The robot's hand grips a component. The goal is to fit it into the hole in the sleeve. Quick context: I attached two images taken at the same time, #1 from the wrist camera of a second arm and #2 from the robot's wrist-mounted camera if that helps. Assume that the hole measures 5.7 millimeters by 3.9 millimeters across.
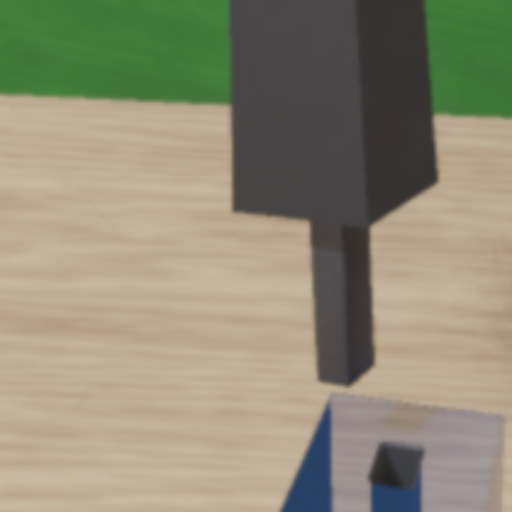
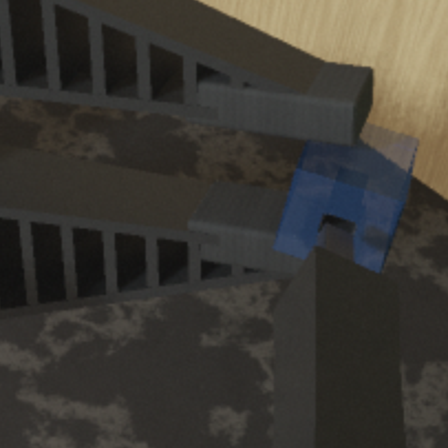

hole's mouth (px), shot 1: (396, 464)
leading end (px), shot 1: (346, 373)
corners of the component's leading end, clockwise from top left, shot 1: (315, 382), (343, 359), (377, 365), (349, 389)
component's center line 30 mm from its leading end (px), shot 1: (331, 46)
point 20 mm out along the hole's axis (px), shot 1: (397, 273)
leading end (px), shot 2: (334, 236)
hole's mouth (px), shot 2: (337, 227)
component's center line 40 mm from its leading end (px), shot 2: (337, 402)
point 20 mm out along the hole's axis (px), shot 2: (316, 298)
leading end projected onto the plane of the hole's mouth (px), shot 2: (343, 206)
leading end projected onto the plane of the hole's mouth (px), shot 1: (347, 457)

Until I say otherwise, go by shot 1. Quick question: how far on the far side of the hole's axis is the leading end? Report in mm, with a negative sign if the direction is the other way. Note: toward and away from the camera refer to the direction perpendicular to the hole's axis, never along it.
1.0

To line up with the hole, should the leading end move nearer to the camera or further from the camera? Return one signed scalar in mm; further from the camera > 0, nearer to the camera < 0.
-1.0

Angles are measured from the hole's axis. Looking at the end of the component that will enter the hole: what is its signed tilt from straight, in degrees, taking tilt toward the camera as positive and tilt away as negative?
10°

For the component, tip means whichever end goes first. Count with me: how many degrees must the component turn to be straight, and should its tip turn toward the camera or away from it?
10 degrees, away from the camera.

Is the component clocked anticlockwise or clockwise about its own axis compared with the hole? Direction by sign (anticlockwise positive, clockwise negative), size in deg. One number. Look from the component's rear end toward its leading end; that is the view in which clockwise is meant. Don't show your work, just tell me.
-14

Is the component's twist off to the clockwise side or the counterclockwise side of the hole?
clockwise

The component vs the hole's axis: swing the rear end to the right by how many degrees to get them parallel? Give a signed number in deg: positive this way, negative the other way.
2

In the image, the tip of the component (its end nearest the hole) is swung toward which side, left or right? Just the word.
right

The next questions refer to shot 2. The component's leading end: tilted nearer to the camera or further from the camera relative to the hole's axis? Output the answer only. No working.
further

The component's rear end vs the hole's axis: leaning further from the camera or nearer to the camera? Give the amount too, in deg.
nearer, 4°
